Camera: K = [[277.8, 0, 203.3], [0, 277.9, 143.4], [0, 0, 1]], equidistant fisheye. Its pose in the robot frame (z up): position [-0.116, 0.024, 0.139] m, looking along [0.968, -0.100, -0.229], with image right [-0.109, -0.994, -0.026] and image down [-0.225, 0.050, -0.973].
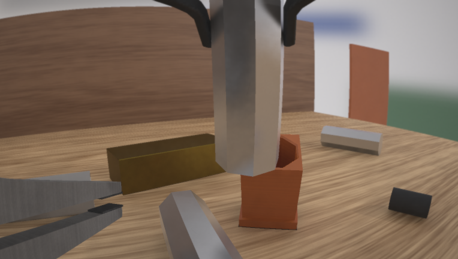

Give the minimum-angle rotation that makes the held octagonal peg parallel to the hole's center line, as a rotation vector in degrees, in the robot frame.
[-5, -9, -1]
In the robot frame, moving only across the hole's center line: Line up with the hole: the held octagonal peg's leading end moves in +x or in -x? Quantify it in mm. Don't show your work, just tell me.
+x, 19.5 mm
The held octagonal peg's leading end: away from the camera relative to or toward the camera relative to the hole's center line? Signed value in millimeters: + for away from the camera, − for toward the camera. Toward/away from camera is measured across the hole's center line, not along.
-26.8
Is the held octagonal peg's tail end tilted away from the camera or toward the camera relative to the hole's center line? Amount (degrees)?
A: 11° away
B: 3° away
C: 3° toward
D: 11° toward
A
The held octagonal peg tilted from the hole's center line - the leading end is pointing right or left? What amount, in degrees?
Left, 2°
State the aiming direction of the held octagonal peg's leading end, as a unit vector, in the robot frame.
[0.21, -0.05, -0.98]
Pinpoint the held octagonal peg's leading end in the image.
[247, 159]
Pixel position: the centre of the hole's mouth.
[272, 150]
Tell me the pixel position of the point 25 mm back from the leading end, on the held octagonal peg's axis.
[248, 112]
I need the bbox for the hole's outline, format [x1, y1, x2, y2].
[247, 136, 296, 166]
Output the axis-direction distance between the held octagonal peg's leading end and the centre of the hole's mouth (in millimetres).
14.4 mm
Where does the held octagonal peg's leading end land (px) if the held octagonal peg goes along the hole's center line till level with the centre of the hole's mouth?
[248, 180]
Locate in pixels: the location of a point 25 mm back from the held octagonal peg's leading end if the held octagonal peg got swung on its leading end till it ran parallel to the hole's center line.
[246, 116]
